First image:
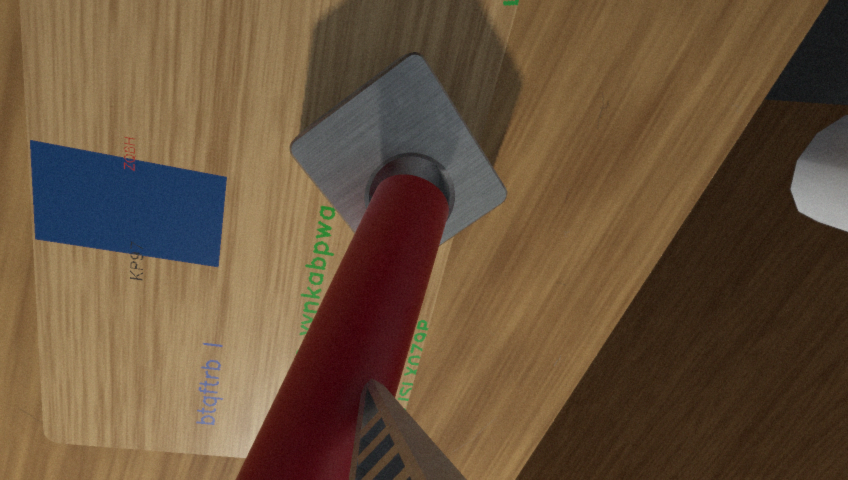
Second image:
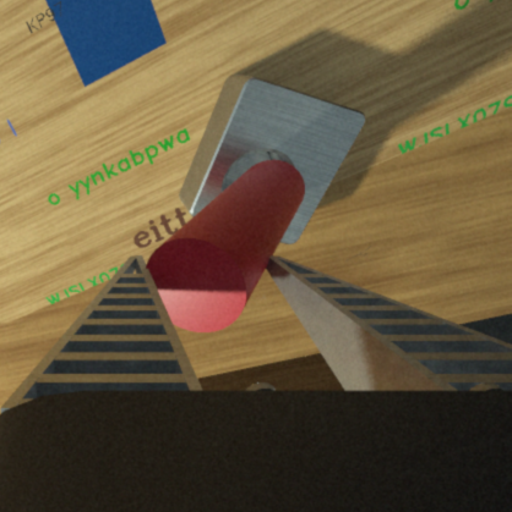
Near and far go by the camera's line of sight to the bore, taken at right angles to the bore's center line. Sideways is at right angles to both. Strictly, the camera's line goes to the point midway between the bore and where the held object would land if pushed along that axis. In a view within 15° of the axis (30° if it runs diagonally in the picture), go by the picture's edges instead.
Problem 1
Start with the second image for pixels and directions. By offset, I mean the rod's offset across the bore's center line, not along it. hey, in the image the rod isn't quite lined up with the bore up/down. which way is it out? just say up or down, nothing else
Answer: up
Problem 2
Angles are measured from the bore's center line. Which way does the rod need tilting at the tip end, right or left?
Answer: Left
